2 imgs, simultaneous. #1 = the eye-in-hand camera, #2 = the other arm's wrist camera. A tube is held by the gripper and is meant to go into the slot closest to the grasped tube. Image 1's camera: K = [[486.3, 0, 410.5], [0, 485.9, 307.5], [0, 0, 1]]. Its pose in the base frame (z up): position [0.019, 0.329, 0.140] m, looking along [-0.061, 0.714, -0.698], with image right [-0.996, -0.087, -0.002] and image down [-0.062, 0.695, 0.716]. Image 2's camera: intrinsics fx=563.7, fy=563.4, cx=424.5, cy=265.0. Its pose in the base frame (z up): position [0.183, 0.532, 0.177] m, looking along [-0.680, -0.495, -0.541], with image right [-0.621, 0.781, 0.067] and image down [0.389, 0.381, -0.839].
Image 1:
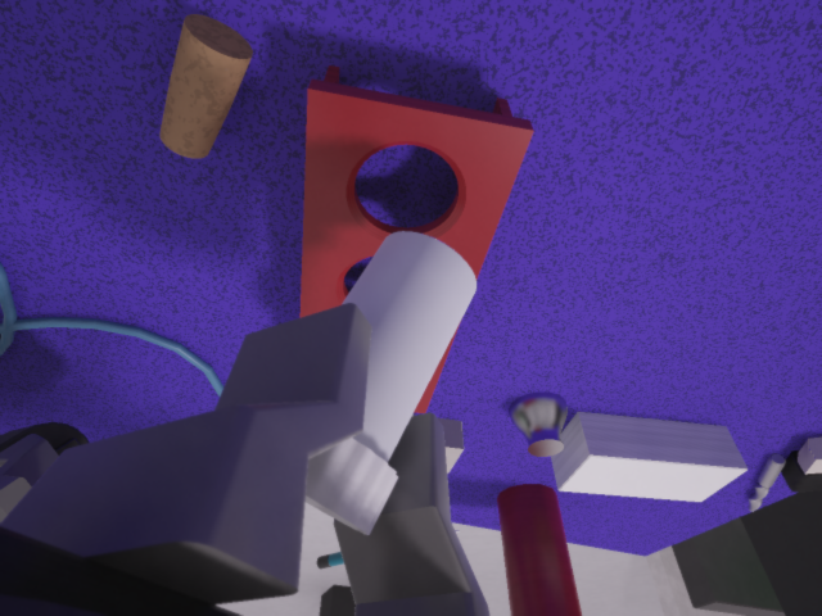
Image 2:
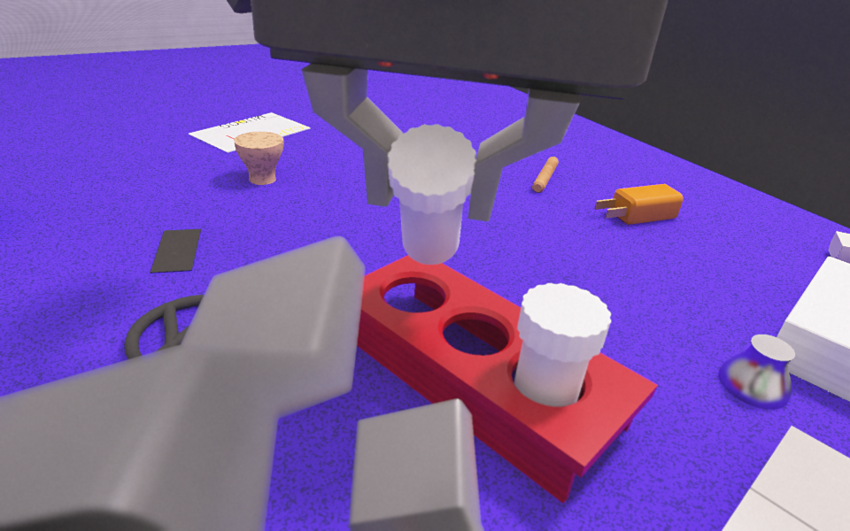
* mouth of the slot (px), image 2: (415, 291)
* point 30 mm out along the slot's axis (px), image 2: (418, 234)
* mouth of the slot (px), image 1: (406, 197)
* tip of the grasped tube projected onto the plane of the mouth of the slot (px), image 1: (427, 206)
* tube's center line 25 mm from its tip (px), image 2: (431, 210)
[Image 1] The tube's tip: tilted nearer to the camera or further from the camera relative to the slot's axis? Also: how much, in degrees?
14 degrees nearer
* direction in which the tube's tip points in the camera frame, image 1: [0.45, -0.78, 0.44]
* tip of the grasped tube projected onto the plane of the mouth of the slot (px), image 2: (426, 287)
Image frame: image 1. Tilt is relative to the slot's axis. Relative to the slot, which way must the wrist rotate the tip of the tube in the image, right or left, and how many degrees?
Left, 27 degrees
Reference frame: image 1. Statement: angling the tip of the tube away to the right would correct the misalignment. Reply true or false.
false
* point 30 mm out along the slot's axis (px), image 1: (405, 270)
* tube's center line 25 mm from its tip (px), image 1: (380, 350)
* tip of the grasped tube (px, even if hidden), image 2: (430, 240)
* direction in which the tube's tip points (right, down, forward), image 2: [0.00, 0.46, 0.89]
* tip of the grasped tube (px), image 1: (429, 265)
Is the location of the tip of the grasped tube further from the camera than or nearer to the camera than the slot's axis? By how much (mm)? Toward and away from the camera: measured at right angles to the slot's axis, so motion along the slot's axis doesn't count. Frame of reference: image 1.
2.9 mm further
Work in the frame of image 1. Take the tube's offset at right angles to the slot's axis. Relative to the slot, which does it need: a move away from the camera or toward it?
toward
